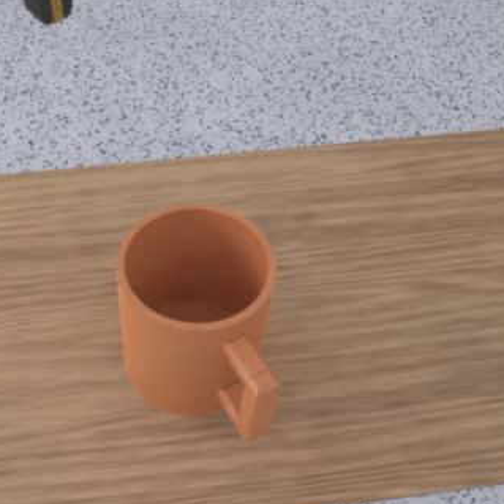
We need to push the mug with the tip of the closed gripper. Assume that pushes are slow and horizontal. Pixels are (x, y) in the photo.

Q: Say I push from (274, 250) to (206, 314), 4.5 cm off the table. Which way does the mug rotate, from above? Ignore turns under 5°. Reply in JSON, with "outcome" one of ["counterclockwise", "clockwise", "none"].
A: {"outcome": "none"}
